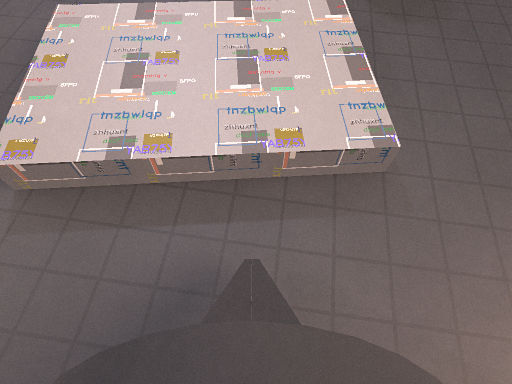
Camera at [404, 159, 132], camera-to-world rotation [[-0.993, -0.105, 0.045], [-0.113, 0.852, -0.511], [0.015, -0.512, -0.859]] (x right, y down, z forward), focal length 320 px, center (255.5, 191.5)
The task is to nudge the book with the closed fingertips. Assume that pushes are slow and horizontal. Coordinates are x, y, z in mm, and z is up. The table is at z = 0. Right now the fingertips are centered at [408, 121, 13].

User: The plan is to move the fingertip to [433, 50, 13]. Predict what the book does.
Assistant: It slides along with almost no turn.
